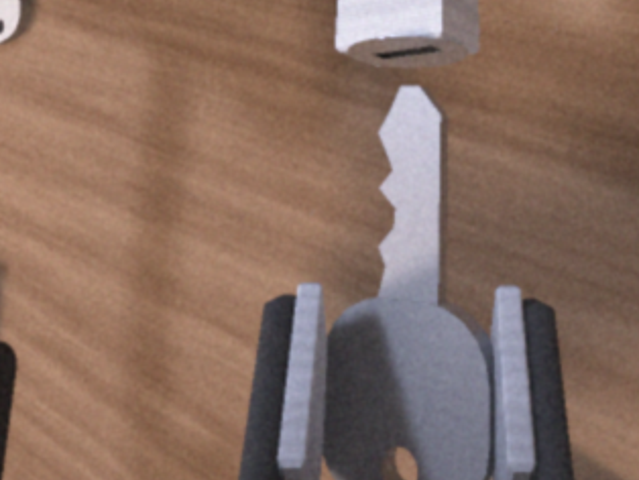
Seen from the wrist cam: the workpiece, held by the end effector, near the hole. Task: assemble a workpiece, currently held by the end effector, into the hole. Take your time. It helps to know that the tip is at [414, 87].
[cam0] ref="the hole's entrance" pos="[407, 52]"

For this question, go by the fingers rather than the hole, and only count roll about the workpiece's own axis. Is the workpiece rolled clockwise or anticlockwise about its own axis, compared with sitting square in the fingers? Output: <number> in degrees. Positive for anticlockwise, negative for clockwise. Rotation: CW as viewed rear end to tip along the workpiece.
24
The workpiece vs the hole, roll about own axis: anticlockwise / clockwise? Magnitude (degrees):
Clockwise, 7 degrees
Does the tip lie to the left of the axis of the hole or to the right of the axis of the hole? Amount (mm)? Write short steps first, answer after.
Tip at [414, 87], hole at [407, 52]
Gap along the axis ≈ 2.9 mm
Pushed straight in, it lands at [414, 61]
Its miss has a component of 7.4 px to the right
Scale that way ≈ 8.87 px/mm
Offset = 7.4 / 8.87 = 0.8 mm
Answer: Right, 0.8 mm
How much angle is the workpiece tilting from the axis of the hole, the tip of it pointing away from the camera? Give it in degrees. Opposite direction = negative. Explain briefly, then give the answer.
If it were straight, the workpiece would be seen about 77° from end-on
It's seen about 87° from end-on
Its rear end leans 87 - 77 = 10° further from the camera, so its tip points nearer to the camera
Answer: -10
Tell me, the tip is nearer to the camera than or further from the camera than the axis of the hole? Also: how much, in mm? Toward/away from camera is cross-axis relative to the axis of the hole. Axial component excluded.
Further, 4.0 mm
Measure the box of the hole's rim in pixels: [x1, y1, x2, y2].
[371, 45, 444, 59]
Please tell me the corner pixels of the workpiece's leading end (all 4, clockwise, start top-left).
[400, 86], [419, 86], [427, 87], [409, 87]
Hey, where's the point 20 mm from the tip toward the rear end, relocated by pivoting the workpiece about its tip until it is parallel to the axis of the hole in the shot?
[411, 283]
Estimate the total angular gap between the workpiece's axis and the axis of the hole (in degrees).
9 degrees
